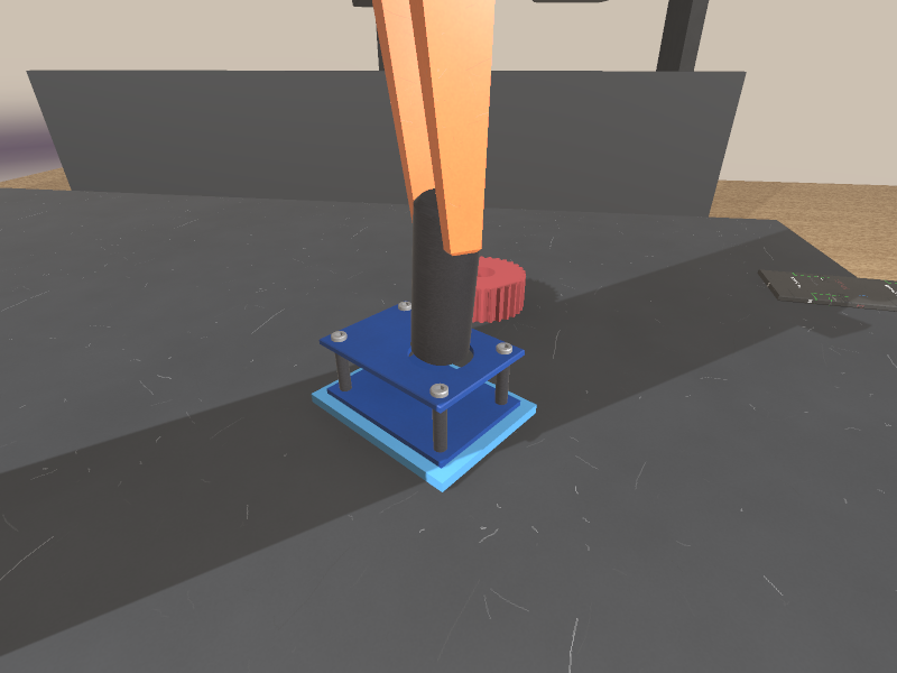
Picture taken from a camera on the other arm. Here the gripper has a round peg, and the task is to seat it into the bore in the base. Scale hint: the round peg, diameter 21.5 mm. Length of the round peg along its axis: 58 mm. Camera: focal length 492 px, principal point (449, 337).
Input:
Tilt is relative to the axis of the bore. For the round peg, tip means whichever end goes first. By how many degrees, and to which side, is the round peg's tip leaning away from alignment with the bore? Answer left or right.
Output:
3 degrees, left

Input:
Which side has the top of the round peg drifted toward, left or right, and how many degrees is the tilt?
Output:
Right, 3°

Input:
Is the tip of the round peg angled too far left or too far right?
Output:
Too far left

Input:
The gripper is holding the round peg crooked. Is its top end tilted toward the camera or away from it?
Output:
toward

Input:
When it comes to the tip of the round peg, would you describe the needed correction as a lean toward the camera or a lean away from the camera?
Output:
Toward
